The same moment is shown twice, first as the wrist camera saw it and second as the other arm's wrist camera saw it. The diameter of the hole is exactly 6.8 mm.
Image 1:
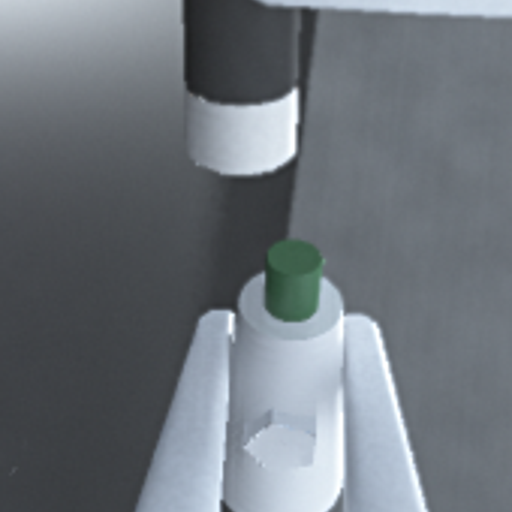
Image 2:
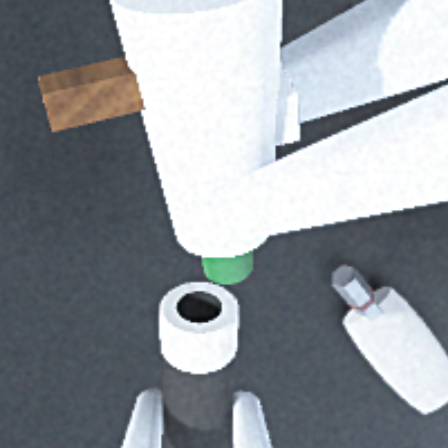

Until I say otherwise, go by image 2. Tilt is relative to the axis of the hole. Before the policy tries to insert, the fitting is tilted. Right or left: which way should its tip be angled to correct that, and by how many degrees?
Left, 7 degrees

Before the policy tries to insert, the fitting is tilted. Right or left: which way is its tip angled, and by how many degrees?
Right, 7 degrees

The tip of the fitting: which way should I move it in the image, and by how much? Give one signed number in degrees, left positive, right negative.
7°

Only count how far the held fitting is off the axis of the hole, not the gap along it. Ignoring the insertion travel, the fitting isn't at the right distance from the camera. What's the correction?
Move it farther from the camera.

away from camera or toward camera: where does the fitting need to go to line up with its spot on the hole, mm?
away from camera, 5.3 mm

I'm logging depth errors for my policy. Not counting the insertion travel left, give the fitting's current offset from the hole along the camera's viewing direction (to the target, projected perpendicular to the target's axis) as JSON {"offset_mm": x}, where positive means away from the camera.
{"offset_mm": -5.3}

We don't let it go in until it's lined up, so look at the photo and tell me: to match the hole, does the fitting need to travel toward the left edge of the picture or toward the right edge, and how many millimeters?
Toward the left edge, 3.9 mm

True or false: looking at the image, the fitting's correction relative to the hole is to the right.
False
